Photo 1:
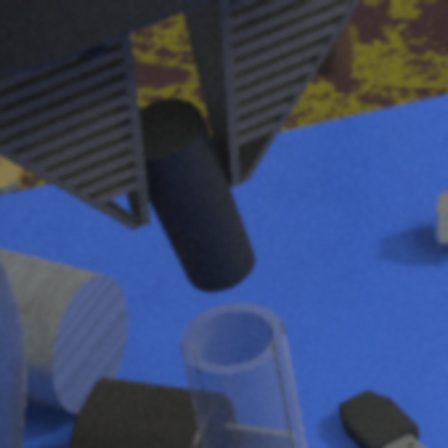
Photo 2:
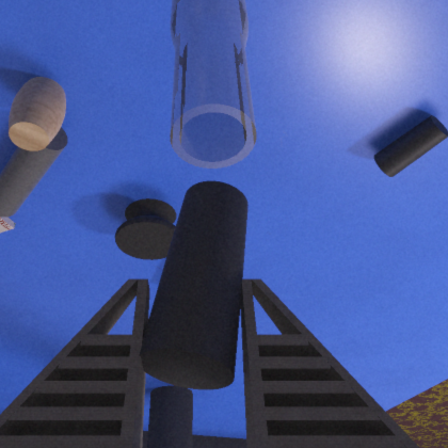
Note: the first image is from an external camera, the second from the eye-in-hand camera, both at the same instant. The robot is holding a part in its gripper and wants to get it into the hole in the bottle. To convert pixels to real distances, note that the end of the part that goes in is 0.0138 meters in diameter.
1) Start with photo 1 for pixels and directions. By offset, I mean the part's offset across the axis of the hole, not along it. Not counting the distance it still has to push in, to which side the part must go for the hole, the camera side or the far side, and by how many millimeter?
To the far side, 1.1 mm.
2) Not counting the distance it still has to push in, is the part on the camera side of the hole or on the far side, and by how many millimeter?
On the camera side, 1.1 mm.
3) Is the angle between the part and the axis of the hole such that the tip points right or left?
right
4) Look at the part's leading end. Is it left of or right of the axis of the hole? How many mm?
right, 0.6 mm
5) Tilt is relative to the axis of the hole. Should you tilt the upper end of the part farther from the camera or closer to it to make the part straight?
farther
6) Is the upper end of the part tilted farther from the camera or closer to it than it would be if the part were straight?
closer
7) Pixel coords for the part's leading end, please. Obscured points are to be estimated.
[221, 266]
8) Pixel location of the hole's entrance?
[232, 337]
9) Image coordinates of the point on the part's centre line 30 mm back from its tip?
[166, 141]
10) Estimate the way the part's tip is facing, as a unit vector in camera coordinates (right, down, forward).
[0.21, 0.58, 0.79]
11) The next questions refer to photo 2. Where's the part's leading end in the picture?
[216, 202]
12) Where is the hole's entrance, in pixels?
[213, 138]
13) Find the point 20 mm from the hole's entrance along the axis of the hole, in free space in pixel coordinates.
[215, 208]
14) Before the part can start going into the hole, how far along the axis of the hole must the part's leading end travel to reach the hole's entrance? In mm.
17.5 mm
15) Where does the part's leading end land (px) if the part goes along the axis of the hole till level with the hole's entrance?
[213, 142]
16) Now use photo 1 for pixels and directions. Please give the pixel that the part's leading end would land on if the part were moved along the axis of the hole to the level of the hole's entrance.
[236, 341]
